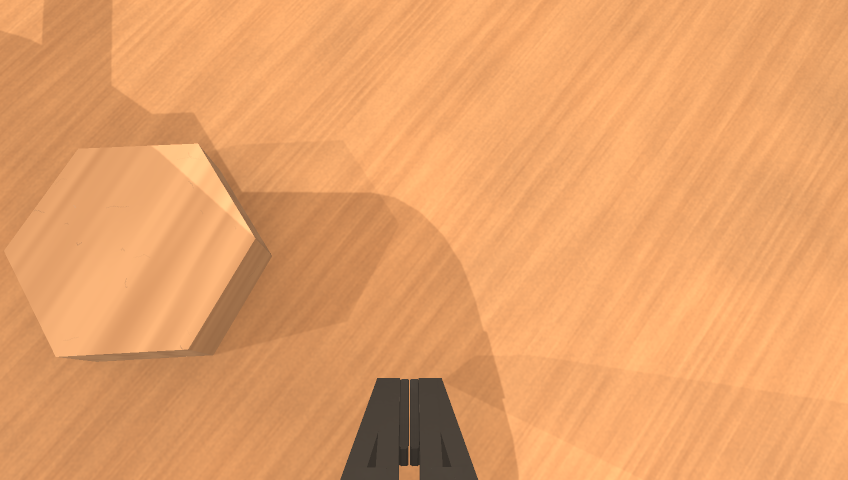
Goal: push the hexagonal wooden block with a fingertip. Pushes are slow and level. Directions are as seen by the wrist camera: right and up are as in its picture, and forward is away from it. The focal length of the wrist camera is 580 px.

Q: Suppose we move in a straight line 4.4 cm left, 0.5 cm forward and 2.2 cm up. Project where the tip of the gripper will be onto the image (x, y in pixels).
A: (191, 273)

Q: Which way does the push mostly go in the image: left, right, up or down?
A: left

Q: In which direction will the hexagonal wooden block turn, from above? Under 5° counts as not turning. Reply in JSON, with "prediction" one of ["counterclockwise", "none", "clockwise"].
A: {"prediction": "none"}

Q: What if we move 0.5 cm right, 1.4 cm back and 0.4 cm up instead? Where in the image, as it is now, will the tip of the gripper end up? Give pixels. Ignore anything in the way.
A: (434, 384)
